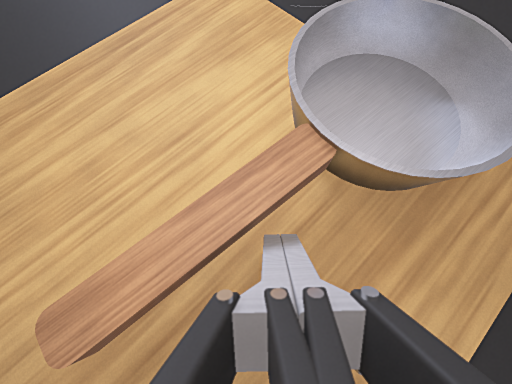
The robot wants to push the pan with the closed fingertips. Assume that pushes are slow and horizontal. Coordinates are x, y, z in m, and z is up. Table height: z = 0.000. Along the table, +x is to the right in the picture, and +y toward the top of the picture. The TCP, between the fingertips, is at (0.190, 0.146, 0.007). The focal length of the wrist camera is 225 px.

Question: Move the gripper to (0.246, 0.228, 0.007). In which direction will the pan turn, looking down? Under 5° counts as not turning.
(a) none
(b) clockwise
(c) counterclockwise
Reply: a

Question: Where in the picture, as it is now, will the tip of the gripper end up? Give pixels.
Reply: (367, 115)

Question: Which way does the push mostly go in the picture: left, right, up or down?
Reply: up

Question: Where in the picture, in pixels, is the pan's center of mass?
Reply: (369, 112)
